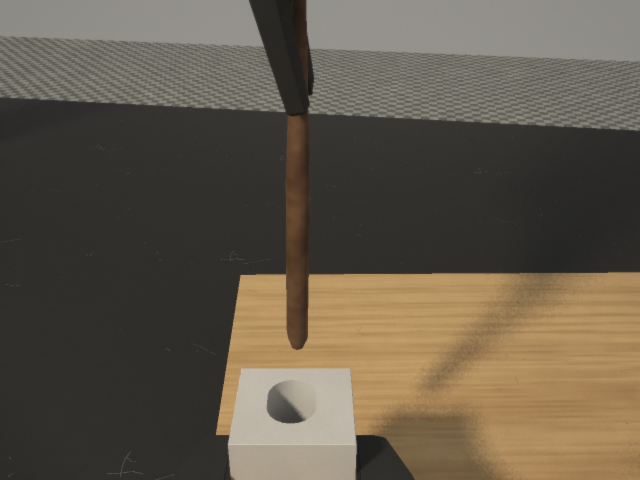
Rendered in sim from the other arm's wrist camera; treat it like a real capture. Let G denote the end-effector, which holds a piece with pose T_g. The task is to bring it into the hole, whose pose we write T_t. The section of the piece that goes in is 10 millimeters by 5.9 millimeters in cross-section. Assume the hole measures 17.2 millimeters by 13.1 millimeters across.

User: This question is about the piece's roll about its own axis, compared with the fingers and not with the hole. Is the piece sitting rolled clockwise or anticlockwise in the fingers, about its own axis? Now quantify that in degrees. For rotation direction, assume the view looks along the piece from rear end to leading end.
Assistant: 12.8° anticlockwise
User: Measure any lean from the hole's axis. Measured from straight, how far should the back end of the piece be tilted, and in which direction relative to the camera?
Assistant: 3.9°, away from the camera
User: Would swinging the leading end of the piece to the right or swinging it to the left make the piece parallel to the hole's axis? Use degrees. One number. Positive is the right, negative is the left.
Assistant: 1.0
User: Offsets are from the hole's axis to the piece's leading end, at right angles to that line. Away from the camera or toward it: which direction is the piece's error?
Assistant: Away from the camera.
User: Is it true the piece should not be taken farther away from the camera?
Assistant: Yes
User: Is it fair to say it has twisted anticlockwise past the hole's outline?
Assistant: Yes
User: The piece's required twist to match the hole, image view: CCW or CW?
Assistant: CW
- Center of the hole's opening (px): (291, 400)
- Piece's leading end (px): (296, 343)
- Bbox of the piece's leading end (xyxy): [290, 337, 303, 349]
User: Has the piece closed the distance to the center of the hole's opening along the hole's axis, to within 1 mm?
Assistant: Yes
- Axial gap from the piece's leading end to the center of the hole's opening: 0.3 mm
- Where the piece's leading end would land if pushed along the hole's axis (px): (297, 344)
